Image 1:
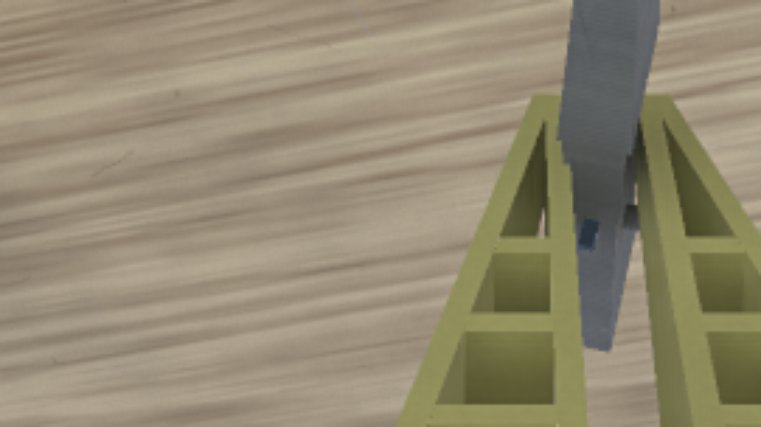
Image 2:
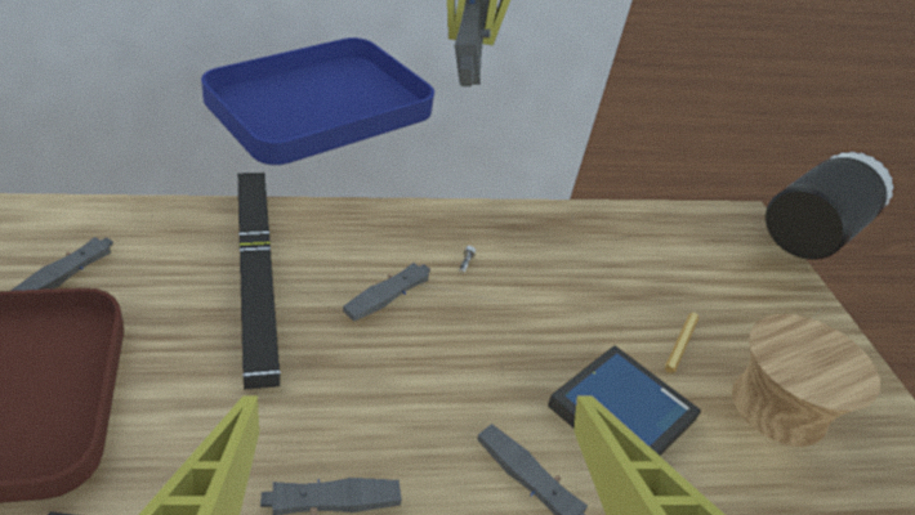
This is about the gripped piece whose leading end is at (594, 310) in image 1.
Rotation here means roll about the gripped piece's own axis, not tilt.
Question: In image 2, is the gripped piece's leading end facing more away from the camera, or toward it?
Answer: toward
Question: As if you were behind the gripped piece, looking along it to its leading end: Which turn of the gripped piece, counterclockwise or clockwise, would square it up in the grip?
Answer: counterclockwise
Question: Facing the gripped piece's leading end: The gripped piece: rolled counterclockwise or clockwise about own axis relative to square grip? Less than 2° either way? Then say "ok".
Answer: counterclockwise
